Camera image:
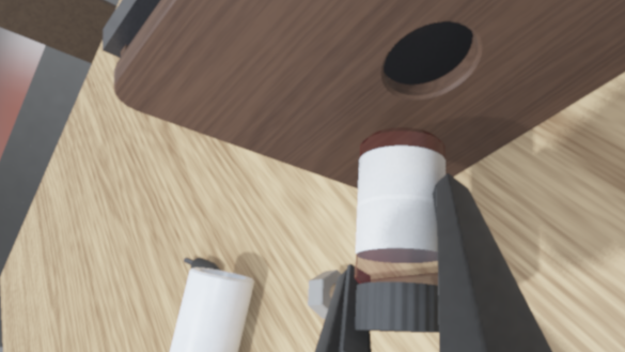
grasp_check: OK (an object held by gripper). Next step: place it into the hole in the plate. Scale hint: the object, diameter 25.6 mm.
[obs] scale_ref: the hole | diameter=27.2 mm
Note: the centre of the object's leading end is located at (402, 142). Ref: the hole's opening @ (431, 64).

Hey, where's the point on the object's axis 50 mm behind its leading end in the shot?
(399, 310)
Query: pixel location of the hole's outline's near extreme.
(422, 29)
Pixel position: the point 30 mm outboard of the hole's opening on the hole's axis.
(464, 151)
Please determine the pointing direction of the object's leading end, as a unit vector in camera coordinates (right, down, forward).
[0.03, -0.96, 0.26]
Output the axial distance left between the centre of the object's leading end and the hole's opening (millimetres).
10.3 mm
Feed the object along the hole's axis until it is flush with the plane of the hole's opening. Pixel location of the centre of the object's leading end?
(394, 116)
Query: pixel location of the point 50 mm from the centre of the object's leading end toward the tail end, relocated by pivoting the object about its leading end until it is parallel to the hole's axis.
(450, 298)
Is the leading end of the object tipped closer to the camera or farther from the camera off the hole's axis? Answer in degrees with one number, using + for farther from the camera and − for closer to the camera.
-8
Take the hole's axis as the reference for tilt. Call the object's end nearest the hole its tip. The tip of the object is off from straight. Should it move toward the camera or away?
away
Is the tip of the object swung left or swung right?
It's swung right.
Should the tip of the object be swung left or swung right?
It should be swung left.
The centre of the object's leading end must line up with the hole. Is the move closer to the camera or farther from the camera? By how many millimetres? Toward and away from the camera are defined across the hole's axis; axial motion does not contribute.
Closer, 16.5 mm
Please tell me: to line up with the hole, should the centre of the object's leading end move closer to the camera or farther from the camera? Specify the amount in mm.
Closer, 16.5 mm
